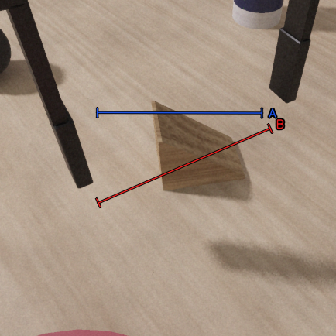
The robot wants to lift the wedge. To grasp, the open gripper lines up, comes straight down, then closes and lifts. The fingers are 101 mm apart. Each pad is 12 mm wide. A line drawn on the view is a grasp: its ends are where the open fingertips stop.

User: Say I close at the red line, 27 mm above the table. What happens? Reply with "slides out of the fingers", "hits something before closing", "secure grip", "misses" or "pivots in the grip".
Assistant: slides out of the fingers
